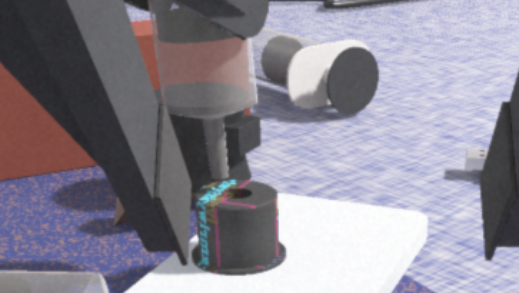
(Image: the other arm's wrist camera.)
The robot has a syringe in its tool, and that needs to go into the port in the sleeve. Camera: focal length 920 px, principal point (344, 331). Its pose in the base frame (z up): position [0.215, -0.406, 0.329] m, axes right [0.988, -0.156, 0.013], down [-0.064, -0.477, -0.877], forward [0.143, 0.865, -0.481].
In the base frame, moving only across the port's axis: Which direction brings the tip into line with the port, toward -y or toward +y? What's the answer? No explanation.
-y
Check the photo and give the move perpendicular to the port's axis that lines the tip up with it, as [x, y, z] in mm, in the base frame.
[4.0, -2.6, 0.0]
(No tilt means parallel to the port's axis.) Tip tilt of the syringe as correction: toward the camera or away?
As correction, the tip should be tilted 4° away from the camera.
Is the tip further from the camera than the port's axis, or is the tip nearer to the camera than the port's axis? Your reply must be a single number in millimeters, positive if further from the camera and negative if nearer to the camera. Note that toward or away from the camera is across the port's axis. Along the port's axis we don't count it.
2.4
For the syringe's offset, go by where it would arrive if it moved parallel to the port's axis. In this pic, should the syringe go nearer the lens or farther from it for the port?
Nearer
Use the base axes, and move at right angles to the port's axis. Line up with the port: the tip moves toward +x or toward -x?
+x
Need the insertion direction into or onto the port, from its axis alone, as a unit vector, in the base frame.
[0.00, 0.00, -1.00]
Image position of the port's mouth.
(236, 193)
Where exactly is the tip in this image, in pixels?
(220, 176)
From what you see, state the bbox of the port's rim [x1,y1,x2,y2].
[220, 187, 252, 198]
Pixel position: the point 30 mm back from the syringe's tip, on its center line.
(205, 58)
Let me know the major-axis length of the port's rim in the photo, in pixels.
32 px
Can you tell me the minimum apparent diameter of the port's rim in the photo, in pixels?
11 px
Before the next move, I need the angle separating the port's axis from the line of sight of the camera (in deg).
70 degrees
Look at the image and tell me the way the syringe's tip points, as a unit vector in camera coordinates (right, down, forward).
[0.06, 0.90, 0.43]
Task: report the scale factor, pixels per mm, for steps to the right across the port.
3.9
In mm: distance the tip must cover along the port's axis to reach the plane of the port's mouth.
3.8 mm
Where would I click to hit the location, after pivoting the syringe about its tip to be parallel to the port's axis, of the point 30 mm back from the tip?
(213, 59)
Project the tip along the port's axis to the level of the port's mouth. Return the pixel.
(220, 190)
